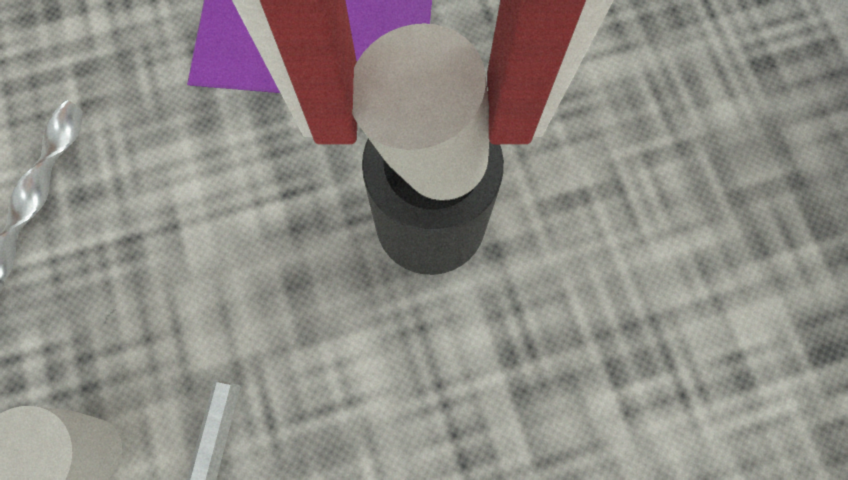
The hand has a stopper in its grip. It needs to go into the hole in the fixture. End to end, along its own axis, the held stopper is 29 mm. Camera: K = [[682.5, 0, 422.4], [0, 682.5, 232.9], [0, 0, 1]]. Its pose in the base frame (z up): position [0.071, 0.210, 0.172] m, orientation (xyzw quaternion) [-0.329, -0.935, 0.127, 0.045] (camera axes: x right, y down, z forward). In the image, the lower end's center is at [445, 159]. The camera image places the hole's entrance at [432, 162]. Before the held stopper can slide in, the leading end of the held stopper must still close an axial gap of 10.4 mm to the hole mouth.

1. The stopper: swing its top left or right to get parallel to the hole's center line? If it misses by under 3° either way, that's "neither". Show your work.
Lower end at [445, 159]
20 mm back along its center line: [426, 111]
If it were straight, that would be at [449, 112]
The difference has a component of 22.6 px left
At about 6.27 px/mm, that's 22.6 / 6.27 = 3.6 mm
Its top leans asin(3.6 / 20) = 10° that way, so its lower end points right
Answer: Right
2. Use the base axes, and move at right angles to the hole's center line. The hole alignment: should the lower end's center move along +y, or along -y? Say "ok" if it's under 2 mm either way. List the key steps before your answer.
Move right ≈ -2.3 mm, along [-0.74, 0.67, 0.00]
Move to the far side ≈ 3.3 mm, along [-0.67, -0.74, 0.00]
y: -2.3 × 0.67 + 3.3 × -0.74 = -4.0 mm
Answer: -y
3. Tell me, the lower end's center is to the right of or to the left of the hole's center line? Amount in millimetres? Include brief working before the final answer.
Lower end at [445, 159], hole at [432, 162]
Gap along the axis ≈ 10.4 mm
Pushed straight in, it lands at [443, 178]
Its miss has a component of 11.5 px right
Scale that way ≈ 4.93 px/mm
Offset = 11.5 / 4.93 = 2.3 mm
Answer: Right, 2.3 mm
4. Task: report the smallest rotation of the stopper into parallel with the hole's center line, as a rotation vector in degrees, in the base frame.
[-7, -8, 0]
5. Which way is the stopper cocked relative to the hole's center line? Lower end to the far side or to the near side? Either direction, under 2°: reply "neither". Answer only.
neither
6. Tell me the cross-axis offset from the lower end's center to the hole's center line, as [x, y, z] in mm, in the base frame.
[-0.5, -4.0, 0.0]
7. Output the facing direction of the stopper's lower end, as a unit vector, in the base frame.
[-0.13, 0.13, -0.98]
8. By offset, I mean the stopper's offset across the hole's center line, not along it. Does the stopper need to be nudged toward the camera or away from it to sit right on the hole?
Away from it
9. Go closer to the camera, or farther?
Farther.
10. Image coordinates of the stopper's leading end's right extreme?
[487, 158]
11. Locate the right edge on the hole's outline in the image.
[482, 165]
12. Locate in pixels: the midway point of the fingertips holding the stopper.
[422, 106]
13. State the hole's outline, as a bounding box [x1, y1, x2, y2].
[383, 117, 482, 209]
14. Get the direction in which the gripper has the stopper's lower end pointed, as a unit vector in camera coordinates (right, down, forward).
[0.18, 0.28, 0.94]
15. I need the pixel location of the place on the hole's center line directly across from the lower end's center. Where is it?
[433, 142]
